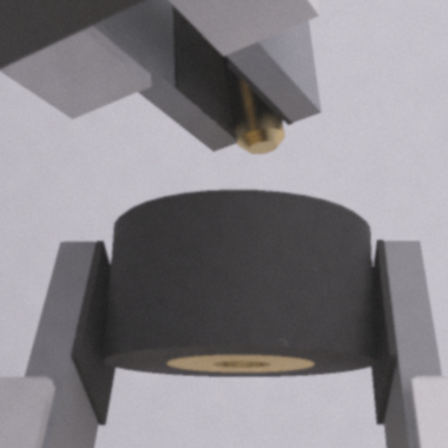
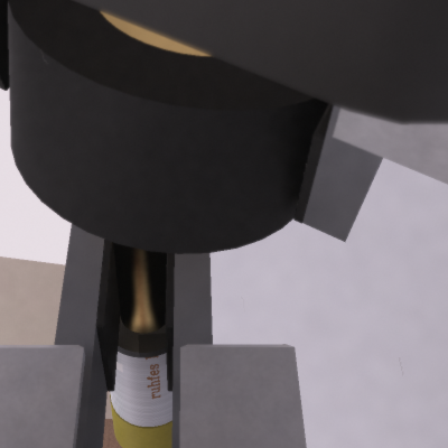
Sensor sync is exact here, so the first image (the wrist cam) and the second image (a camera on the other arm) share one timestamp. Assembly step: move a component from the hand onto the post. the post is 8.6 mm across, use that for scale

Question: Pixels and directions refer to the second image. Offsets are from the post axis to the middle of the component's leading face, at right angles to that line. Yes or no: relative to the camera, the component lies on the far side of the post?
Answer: No

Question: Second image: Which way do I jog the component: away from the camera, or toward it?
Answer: away

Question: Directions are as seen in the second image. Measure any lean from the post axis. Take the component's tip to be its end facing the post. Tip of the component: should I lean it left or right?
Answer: Right.

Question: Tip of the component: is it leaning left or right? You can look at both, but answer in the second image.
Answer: Left.

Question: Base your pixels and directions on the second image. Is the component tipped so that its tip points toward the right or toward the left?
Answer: Its tip points toward the left.

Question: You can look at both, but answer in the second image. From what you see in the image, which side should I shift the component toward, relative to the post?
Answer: The left

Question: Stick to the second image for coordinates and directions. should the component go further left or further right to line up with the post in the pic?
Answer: further left

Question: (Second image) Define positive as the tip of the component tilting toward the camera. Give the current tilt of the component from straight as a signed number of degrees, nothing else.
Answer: -4.9
